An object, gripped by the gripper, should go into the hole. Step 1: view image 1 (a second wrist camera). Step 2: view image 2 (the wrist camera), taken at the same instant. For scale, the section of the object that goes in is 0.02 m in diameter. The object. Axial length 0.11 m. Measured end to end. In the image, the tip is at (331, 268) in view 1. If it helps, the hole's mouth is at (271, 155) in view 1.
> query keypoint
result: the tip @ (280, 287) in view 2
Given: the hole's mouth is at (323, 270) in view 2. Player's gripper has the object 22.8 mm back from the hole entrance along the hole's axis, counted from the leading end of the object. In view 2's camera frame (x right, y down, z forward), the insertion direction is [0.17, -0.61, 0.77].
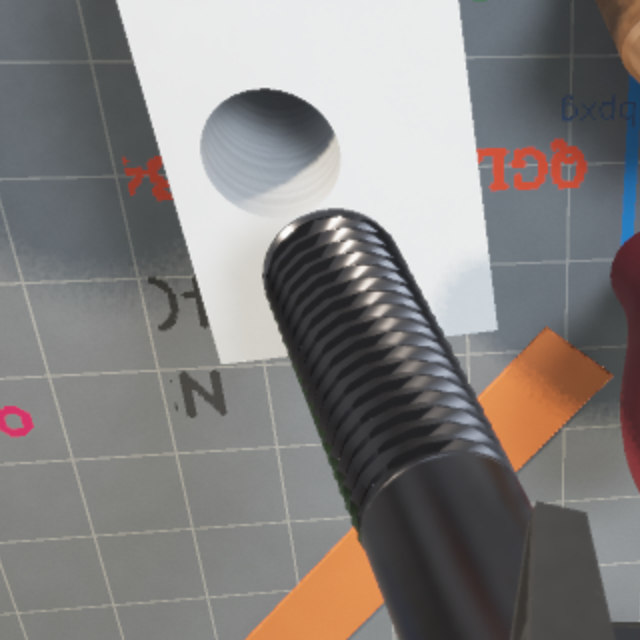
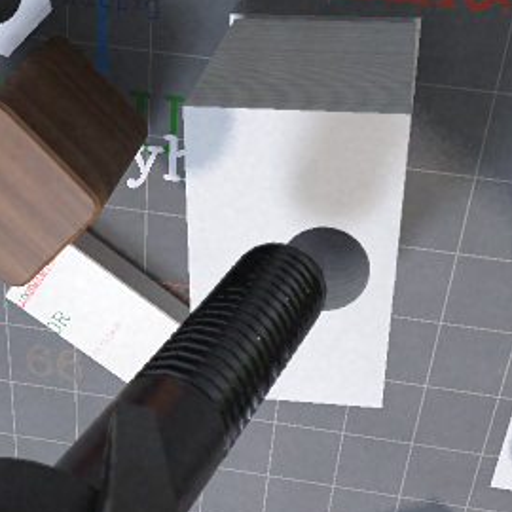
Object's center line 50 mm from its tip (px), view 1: (428, 485)
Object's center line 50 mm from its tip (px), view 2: (184, 410)
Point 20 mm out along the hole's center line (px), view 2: (315, 314)
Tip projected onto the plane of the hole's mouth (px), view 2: (293, 238)
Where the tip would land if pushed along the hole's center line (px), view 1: (327, 194)
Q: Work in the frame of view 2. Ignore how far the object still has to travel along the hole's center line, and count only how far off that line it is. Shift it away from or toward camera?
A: Away
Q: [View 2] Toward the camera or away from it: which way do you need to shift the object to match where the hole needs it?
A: Away
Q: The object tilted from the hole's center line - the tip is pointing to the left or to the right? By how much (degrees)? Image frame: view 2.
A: Right, 12 deg
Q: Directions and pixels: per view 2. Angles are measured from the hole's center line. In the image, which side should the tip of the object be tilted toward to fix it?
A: Left
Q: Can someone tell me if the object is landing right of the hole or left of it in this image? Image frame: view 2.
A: It's landing left of it.
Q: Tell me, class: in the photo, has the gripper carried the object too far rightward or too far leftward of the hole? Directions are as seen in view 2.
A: It has carried it too far leftward.
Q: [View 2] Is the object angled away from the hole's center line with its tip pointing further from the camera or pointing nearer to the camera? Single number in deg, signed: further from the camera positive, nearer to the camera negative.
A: +1
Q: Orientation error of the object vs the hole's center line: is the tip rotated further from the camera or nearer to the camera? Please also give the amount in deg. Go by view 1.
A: Nearer, 1 deg
